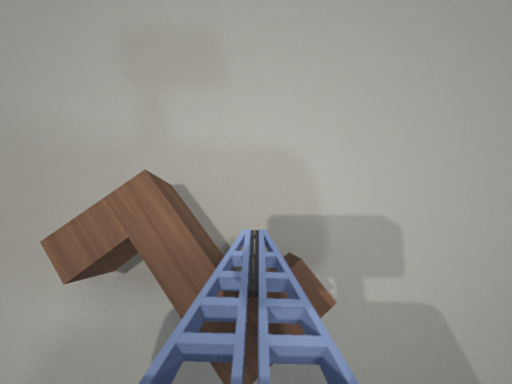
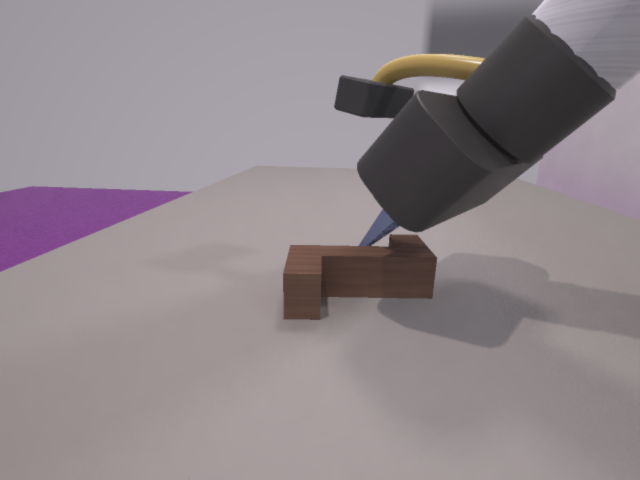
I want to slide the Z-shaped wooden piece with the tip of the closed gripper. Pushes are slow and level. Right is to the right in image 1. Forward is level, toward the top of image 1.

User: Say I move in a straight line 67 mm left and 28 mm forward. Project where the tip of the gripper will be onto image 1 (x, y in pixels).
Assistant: (134, 180)

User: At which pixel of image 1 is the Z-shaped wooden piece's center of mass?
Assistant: (195, 265)

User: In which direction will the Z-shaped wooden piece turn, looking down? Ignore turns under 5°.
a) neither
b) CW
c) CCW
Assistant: c
